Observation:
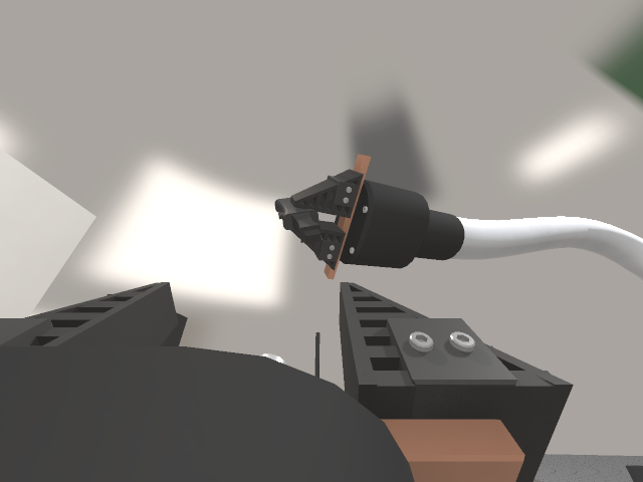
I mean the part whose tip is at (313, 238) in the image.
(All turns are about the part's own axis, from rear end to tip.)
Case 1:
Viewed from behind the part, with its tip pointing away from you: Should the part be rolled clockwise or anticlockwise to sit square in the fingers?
Anticlockwise
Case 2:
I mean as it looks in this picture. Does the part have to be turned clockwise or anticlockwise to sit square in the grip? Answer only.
Clockwise
